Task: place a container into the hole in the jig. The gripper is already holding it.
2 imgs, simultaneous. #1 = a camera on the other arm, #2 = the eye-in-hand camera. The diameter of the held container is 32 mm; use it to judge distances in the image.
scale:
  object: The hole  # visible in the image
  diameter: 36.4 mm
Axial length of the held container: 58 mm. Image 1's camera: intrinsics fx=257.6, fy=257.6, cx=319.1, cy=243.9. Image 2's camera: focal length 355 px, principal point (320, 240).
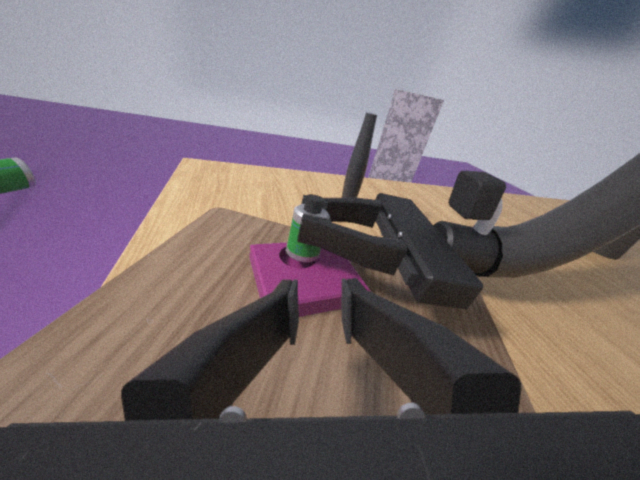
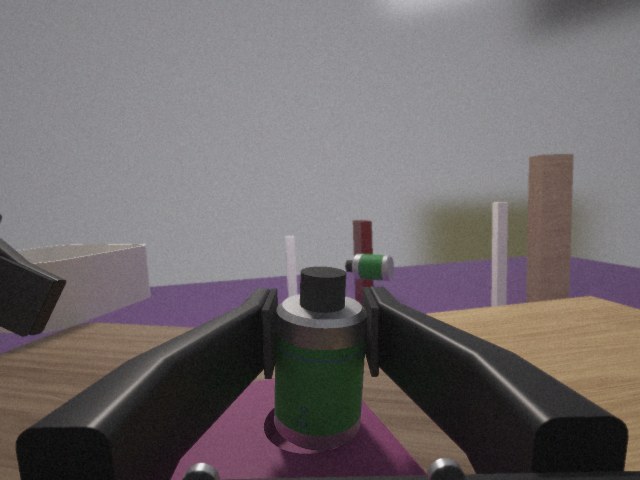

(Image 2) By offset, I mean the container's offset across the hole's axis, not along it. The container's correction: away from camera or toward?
Away from the camera.
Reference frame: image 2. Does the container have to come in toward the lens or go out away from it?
out
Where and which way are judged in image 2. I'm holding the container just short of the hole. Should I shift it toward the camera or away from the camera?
I should shift it away from the camera.
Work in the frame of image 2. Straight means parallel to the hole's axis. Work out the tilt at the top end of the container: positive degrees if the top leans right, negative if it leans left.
+5°
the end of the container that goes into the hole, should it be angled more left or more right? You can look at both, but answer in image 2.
right
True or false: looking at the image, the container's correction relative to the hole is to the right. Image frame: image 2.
False
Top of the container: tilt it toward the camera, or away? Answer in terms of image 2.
Away
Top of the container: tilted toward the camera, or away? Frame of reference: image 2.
Toward
